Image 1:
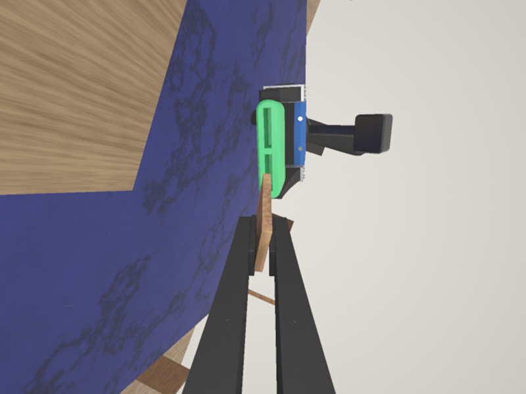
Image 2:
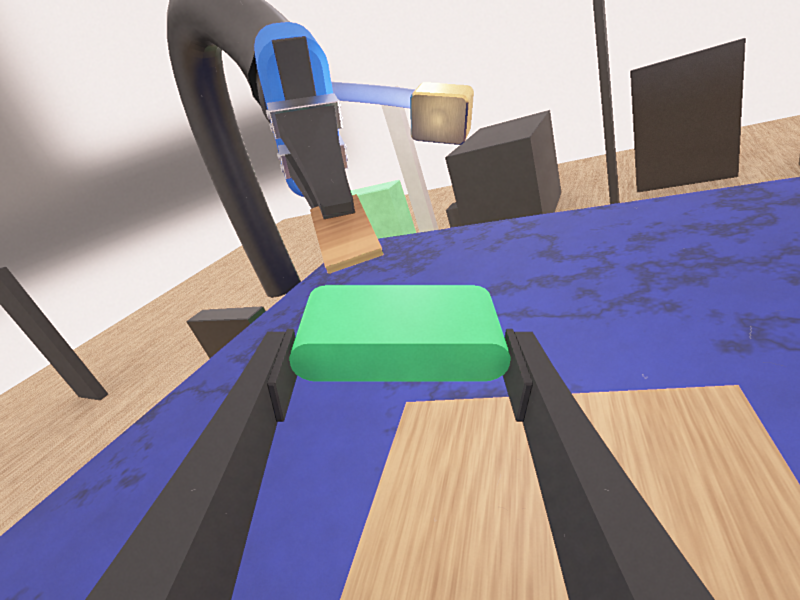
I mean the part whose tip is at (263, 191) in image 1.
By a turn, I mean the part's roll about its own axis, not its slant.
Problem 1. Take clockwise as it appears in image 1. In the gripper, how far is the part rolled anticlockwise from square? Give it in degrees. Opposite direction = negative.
-8
